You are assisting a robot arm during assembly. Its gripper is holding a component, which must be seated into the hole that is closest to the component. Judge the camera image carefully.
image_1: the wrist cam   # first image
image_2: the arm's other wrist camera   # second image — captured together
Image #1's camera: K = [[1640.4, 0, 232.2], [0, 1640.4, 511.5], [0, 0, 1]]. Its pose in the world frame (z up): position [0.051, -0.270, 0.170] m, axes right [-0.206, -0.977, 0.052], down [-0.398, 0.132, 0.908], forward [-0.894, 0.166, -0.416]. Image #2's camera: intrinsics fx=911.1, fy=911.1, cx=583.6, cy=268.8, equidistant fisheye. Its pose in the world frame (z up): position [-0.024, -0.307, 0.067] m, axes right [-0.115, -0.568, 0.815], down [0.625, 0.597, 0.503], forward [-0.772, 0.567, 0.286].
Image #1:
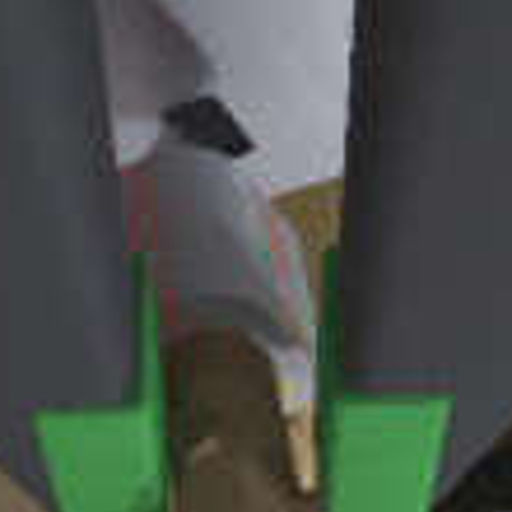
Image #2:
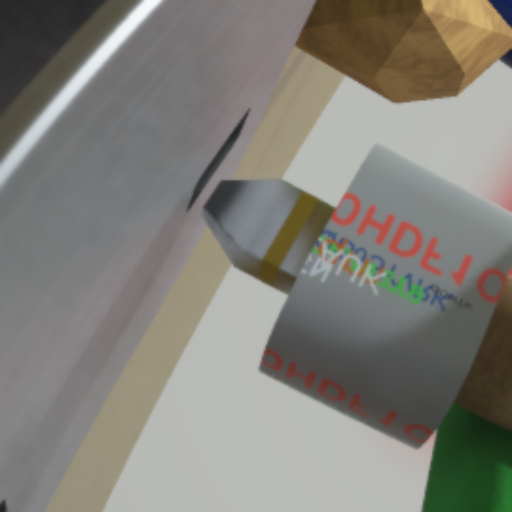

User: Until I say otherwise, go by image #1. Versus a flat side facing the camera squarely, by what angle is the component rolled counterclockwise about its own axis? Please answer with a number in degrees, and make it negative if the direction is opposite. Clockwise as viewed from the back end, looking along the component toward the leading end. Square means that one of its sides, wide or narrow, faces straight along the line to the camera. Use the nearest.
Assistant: 23

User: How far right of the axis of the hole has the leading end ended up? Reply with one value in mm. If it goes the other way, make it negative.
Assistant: -4

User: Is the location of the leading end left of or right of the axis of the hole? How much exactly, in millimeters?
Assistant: Left, 4 mm

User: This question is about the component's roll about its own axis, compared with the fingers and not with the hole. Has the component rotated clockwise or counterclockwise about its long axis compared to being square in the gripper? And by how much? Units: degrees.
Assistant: Counterclockwise, 27°

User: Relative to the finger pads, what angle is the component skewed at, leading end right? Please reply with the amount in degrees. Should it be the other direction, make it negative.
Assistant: -7

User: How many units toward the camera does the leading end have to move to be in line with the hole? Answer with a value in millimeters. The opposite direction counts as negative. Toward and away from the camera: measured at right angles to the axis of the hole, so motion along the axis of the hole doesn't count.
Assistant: -1

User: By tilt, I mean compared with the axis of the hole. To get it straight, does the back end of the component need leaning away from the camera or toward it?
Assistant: Away from the camera

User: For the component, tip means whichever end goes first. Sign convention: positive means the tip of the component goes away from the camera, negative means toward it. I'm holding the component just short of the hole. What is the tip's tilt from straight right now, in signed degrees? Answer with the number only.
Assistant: 3
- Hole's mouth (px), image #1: [208, 131]
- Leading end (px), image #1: [175, 136]
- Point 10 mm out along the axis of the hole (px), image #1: [213, 207]
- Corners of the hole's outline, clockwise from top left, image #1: [161, 113], [211, 95], [254, 149], [206, 166]
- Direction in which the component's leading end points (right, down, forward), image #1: [-0.15, -0.88, 0.46]
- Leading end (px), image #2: [211, 198]
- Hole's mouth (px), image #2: [218, 159]
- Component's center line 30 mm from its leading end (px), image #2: [466, 330]
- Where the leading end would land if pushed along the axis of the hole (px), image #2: [200, 191]
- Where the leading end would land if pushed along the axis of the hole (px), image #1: [175, 126]

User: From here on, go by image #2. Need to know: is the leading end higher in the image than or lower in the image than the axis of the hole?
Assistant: Lower
